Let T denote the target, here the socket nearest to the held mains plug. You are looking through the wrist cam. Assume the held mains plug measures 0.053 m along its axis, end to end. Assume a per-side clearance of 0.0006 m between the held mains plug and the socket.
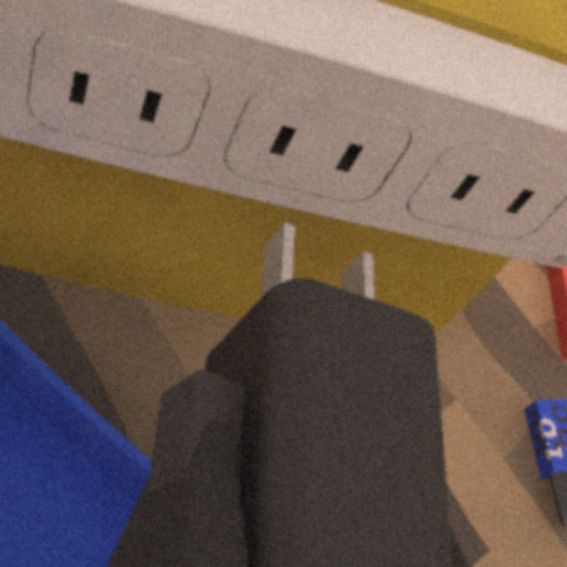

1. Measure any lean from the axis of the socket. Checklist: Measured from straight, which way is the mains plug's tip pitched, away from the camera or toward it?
The tip is pitched 2° away from the camera.
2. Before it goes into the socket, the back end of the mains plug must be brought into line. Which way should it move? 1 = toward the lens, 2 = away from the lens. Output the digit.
2
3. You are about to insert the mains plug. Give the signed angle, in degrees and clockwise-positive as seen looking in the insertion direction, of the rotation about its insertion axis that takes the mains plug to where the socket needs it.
-9°
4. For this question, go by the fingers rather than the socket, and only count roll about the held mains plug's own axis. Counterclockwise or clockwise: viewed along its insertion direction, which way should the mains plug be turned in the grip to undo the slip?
It should be turned clockwise in the grip.
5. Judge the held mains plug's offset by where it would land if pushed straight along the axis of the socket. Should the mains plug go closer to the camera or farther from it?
Farther
